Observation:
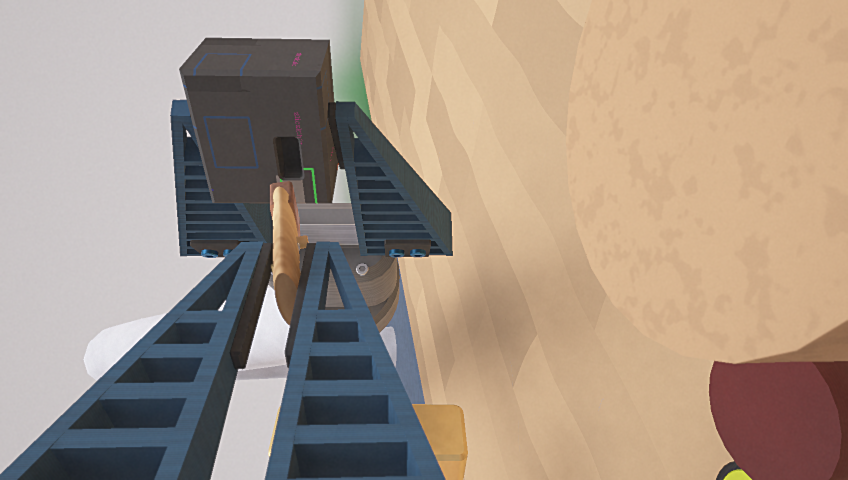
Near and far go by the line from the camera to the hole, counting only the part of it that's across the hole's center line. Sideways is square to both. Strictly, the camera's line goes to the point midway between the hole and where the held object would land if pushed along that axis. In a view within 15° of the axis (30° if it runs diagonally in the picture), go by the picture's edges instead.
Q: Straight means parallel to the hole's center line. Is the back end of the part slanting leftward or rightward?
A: It slants rightward.
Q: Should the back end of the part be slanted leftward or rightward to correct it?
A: It should be slanted leftward.
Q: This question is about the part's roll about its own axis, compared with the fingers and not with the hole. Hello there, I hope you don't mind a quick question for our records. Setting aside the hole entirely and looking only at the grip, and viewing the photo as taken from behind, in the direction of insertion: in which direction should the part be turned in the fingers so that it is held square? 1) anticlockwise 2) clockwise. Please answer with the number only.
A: 2
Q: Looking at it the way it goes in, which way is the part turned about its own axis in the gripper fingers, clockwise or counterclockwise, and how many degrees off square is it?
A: 3.2° counterclockwise
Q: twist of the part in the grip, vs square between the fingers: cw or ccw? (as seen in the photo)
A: ccw
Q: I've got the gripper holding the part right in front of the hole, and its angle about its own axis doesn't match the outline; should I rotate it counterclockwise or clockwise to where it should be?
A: Rotate it 3.2° clockwise.
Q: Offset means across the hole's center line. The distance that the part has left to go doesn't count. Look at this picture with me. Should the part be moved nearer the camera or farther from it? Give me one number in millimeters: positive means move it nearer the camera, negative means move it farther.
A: +7 mm
